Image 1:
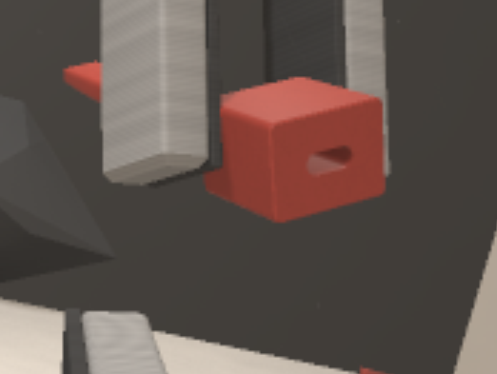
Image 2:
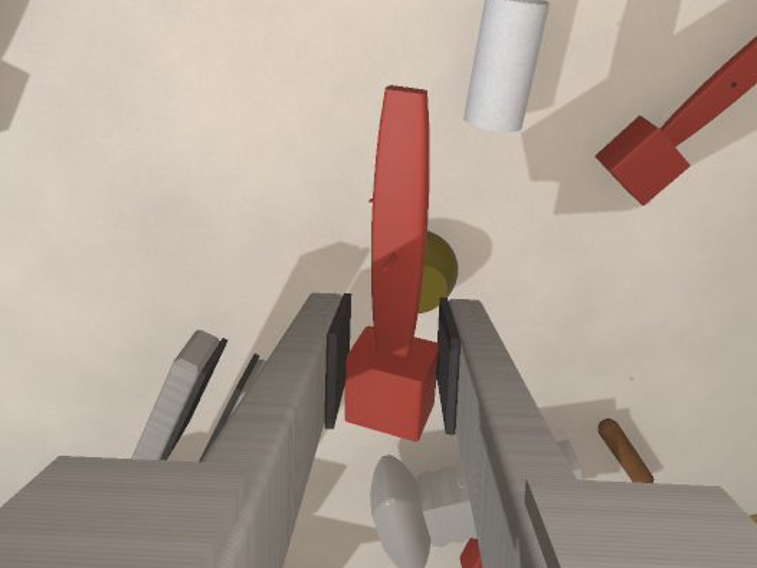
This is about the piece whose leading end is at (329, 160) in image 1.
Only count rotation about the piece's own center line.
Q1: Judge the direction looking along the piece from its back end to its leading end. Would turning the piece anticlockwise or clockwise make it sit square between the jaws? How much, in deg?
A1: Anticlockwise, 18°
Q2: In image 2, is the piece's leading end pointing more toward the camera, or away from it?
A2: Away
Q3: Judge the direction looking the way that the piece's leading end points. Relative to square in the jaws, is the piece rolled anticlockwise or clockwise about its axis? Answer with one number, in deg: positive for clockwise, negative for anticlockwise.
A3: +18
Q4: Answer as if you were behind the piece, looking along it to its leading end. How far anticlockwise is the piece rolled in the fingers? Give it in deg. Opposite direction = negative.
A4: -18
